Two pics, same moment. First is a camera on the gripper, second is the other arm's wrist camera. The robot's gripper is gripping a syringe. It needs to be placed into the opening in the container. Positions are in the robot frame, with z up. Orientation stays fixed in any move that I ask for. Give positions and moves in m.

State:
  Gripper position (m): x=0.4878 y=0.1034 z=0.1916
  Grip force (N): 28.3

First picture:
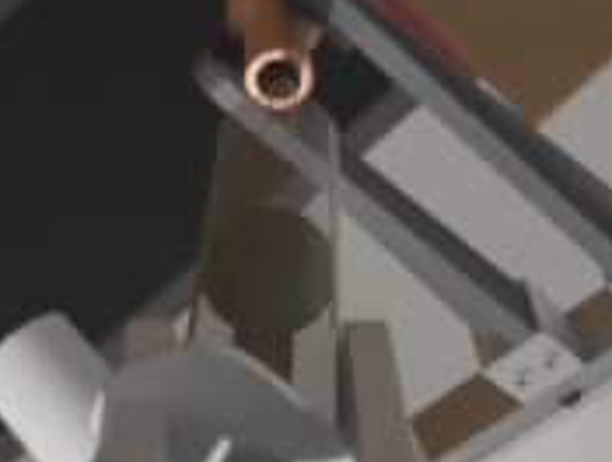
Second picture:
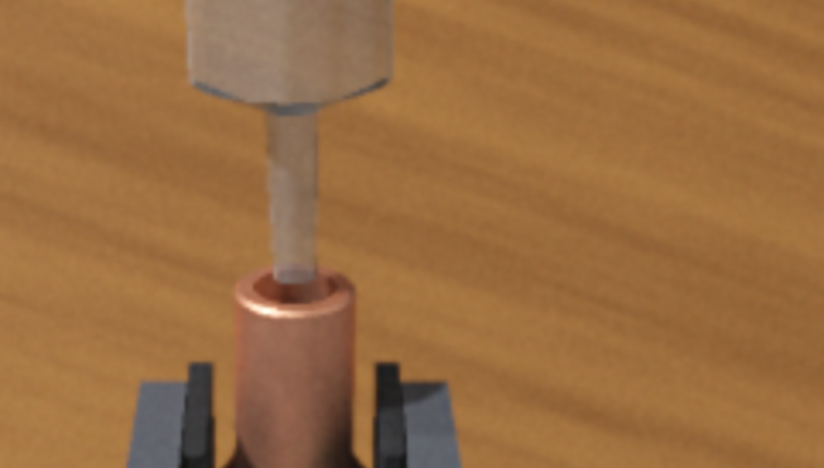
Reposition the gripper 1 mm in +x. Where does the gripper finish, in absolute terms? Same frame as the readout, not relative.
x=0.4888 y=0.1034 z=0.1916
